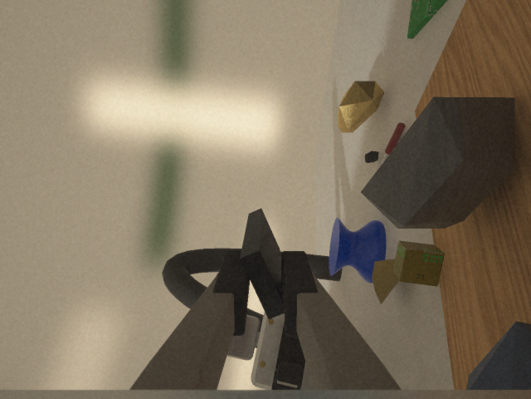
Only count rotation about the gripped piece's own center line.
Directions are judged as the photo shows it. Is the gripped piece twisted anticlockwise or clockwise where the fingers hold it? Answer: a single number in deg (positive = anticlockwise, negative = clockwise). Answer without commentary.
+24
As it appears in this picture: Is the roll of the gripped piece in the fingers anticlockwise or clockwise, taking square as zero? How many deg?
anticlockwise, 24°
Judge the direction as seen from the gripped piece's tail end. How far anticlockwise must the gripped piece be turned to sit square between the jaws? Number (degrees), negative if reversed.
-24
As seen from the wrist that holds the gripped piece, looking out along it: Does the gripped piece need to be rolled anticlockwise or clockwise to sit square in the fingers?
clockwise
